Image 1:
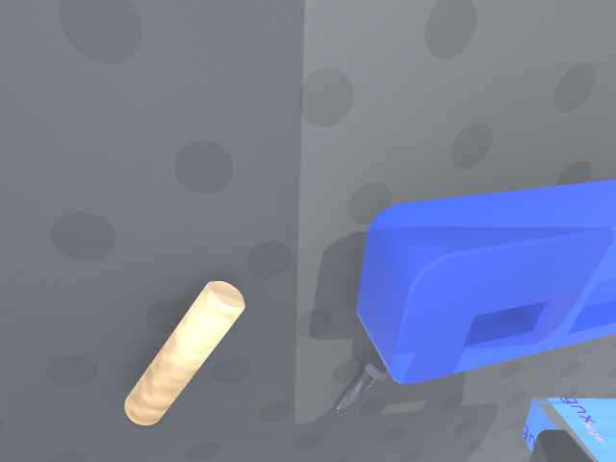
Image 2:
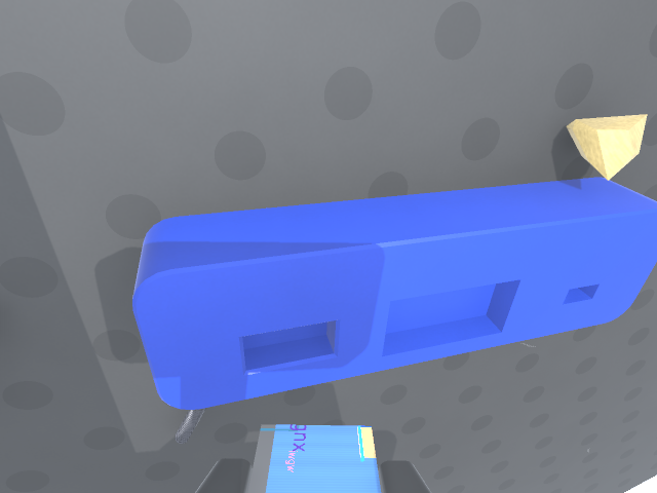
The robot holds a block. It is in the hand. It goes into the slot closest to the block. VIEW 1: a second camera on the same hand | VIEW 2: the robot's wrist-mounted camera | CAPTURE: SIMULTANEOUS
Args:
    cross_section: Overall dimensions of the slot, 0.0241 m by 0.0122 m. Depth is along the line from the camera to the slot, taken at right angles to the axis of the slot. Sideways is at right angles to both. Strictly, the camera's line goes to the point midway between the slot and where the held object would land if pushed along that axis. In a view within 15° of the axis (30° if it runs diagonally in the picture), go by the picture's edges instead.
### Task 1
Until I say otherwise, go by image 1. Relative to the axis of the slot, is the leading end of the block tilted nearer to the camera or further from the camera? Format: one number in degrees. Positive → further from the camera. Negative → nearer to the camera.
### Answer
20
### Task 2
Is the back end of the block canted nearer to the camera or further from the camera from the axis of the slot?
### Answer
nearer
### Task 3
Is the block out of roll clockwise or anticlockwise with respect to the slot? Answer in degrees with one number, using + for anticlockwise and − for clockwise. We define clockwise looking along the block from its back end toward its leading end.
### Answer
-2
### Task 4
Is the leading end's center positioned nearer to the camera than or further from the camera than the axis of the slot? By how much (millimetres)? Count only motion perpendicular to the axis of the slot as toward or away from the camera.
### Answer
4 mm further
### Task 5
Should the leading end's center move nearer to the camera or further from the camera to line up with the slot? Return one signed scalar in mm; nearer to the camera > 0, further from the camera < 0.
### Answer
4
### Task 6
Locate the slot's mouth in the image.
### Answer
[507, 325]
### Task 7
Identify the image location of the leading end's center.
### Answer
[576, 417]
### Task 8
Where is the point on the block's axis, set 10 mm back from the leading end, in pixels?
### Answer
[609, 455]
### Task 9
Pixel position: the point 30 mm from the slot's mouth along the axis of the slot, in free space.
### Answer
[607, 427]
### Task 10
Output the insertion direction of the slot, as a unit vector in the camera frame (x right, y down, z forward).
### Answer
[-0.28, -0.52, 0.80]
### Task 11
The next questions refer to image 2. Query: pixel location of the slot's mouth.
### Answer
[291, 347]
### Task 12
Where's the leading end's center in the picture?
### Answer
[316, 445]
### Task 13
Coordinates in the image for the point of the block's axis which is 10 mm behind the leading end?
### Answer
[315, 486]
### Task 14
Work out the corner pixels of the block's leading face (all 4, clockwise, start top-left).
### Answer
[261, 423], [371, 425], [367, 466], [262, 464]
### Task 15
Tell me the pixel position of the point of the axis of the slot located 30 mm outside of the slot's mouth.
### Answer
[322, 456]
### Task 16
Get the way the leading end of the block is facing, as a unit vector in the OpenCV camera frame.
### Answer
[-0.01, -0.33, 0.94]
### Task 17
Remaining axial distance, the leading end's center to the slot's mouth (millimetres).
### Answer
25 mm
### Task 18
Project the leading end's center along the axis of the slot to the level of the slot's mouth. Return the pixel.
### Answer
[292, 360]
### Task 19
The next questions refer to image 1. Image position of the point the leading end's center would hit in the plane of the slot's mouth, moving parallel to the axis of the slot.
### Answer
[502, 338]
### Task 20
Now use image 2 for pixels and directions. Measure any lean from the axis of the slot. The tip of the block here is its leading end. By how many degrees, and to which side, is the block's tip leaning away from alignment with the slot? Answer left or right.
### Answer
13 degrees, right
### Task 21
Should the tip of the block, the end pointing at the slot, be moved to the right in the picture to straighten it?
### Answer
No
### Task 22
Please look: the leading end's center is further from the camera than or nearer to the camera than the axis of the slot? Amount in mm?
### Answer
5 mm further
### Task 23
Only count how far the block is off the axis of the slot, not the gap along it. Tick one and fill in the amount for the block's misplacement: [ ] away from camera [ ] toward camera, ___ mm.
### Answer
Away from camera, 5 mm
